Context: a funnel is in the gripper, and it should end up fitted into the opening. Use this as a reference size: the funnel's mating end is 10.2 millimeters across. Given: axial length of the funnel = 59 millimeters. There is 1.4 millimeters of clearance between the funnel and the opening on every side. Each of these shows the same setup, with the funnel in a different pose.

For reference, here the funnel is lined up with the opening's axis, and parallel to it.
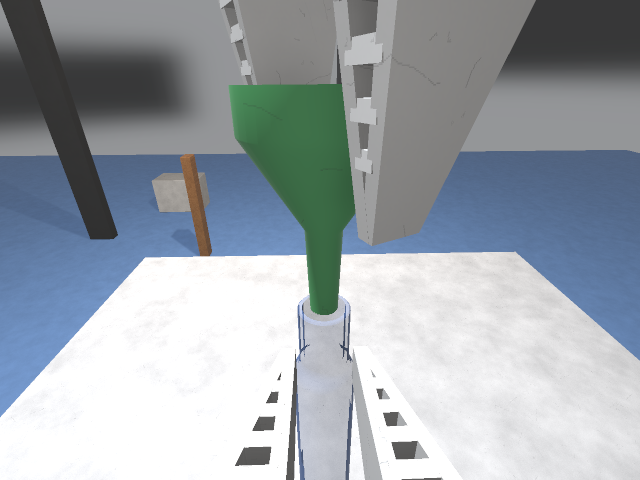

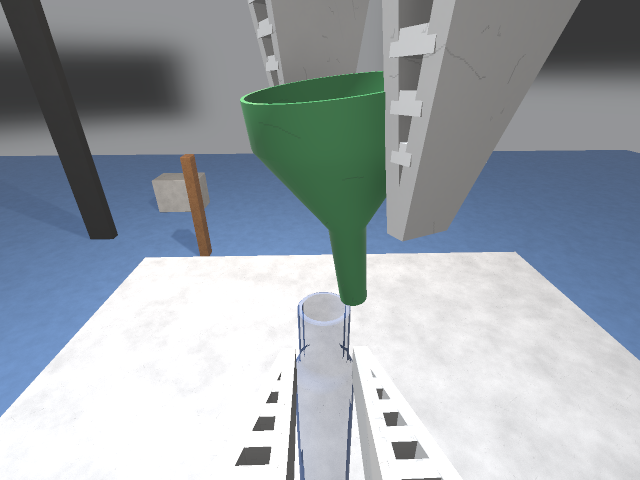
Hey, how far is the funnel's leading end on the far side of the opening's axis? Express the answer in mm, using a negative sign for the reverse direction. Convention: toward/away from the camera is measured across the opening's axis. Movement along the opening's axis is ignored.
4
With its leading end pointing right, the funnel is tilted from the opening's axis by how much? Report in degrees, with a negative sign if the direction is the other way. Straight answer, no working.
6
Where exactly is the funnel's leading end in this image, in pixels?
(353, 296)
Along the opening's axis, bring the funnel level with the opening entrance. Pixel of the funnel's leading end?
(353, 298)
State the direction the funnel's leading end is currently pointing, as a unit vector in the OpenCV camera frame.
[0.12, 0.84, 0.52]

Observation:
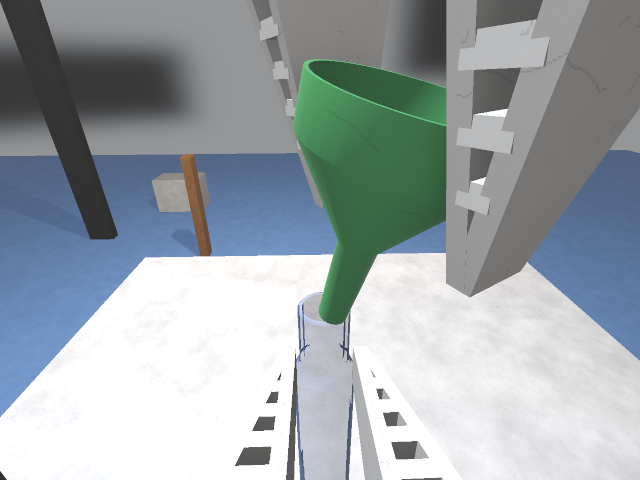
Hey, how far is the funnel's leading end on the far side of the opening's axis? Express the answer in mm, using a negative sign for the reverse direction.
-4
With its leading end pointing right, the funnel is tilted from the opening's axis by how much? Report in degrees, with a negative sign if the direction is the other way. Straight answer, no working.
-14
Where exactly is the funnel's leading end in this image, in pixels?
(332, 312)
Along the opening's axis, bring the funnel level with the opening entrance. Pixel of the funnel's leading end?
(332, 316)
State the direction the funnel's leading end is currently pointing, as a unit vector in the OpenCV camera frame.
[-0.22, 0.78, 0.58]

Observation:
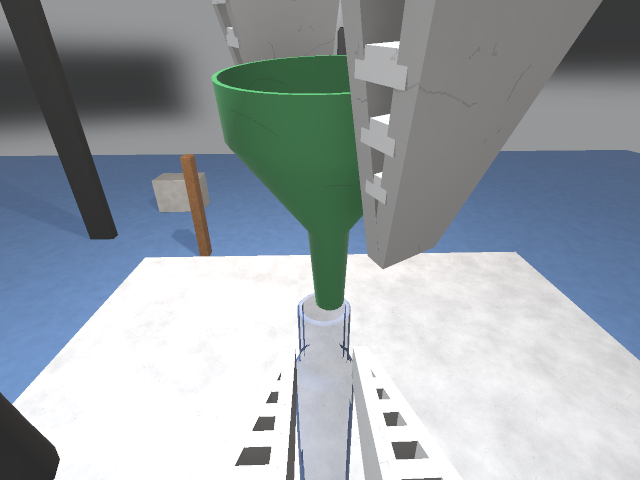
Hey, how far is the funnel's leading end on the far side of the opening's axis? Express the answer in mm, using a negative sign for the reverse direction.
-1
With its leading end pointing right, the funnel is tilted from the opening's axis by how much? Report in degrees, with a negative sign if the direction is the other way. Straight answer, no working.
1
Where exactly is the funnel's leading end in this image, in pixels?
(329, 299)
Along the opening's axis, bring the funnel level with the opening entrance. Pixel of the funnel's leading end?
(329, 309)
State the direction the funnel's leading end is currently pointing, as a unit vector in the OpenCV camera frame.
[0.03, 0.81, 0.59]

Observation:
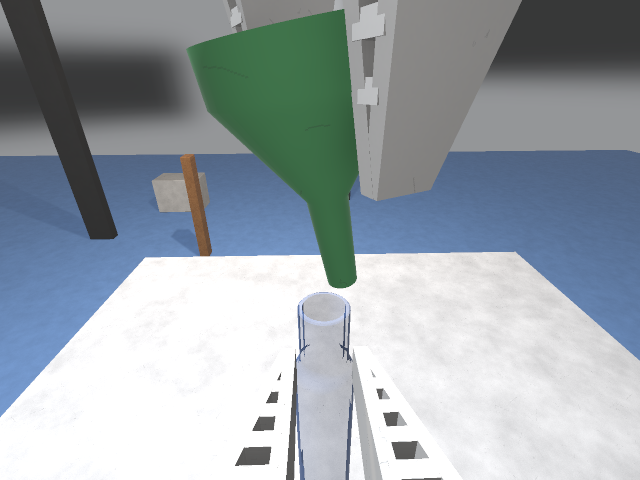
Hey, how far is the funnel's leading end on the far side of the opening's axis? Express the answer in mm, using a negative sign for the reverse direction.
-1
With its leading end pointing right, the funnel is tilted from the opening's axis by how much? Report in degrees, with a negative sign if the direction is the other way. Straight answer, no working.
10
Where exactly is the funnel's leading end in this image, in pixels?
(342, 278)
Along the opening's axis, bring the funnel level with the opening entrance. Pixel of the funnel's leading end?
(341, 309)
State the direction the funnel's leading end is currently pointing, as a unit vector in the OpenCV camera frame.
[0.18, 0.84, 0.51]

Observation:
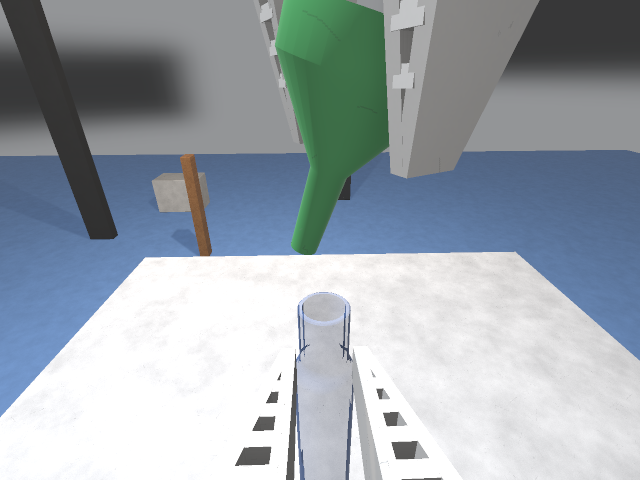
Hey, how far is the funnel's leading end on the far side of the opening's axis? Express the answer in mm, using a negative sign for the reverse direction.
10
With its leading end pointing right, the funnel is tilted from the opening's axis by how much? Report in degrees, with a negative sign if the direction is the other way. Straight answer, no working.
-17
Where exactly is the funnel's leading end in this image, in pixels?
(303, 246)
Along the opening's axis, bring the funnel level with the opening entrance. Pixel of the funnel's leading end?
(305, 287)
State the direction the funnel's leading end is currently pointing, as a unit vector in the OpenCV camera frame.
[-0.29, 0.81, 0.51]

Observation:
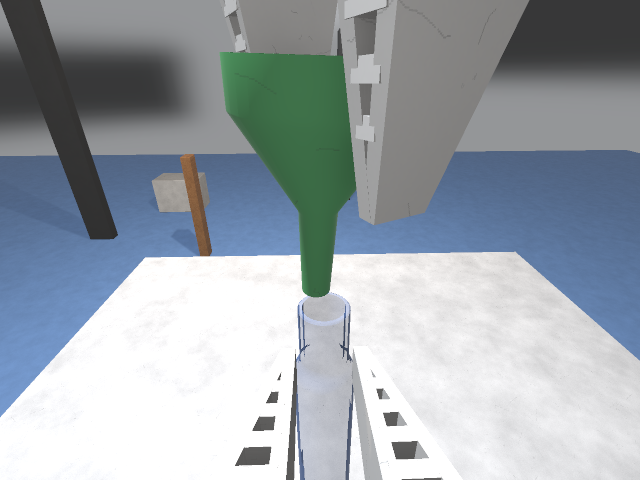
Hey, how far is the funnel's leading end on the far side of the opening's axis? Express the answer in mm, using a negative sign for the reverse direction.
1
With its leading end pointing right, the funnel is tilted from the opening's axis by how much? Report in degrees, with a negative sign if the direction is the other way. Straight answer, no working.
-2
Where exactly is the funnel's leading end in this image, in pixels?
(316, 288)
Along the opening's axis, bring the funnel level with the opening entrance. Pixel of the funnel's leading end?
(316, 303)
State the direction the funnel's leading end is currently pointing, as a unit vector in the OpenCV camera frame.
[-0.03, 0.86, 0.50]

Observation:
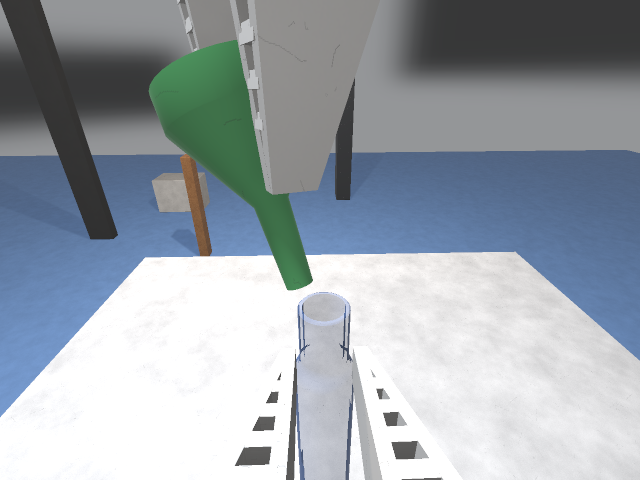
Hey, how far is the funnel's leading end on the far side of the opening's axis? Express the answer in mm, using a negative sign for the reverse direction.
3
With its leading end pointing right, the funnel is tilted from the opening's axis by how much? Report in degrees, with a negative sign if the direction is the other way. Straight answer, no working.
17
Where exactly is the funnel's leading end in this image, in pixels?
(299, 284)
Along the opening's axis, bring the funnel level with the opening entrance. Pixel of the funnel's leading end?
(300, 301)
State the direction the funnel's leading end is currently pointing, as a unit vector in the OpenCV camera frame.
[0.31, 0.94, 0.17]
